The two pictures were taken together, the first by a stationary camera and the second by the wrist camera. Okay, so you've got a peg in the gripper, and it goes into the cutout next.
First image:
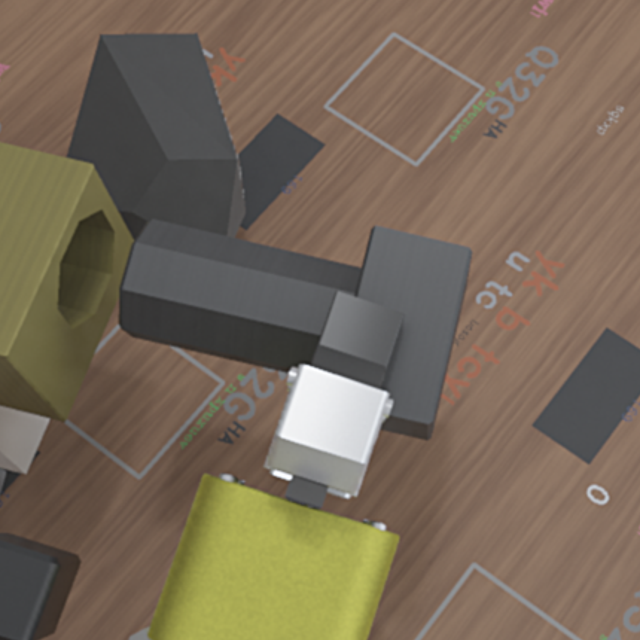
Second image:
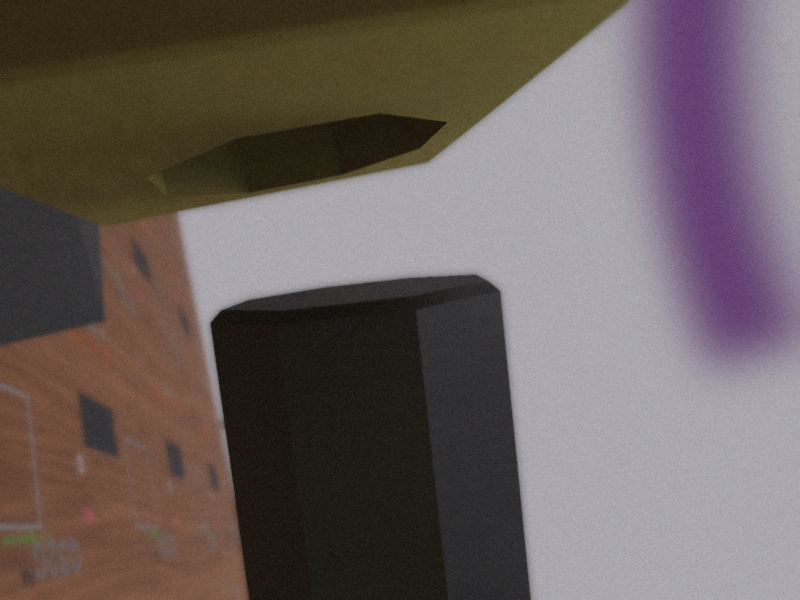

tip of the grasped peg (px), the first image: [138, 277]
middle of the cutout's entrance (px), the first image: [87, 269]
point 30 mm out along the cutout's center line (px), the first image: [187, 293]
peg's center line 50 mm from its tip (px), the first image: [313, 318]
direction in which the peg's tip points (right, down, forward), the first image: [-0.97, -0.23, -0.02]
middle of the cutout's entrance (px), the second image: [301, 161]
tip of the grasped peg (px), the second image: [358, 290]
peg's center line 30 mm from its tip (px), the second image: [387, 532]
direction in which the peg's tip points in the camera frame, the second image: [-0.11, -0.99, -0.09]
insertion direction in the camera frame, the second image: [-0.22, -0.97, -0.06]
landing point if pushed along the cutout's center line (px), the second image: [327, 156]
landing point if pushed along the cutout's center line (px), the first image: [83, 264]
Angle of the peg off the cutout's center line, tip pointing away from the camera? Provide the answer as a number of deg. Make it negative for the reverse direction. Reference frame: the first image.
-7
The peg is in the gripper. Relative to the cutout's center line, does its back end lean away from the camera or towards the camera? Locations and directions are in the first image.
away
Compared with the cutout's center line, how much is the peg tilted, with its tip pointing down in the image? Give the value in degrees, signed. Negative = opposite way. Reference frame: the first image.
1
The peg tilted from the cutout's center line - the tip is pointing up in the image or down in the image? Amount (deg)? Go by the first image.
down, 1 deg
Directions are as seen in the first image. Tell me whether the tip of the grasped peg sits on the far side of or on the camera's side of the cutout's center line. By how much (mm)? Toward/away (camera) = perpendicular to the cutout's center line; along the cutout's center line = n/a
camera's side, 2.9 mm
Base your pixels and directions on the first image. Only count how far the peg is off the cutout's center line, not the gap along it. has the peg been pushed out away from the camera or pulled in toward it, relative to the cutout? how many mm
pulled in toward the camera, 2.9 mm
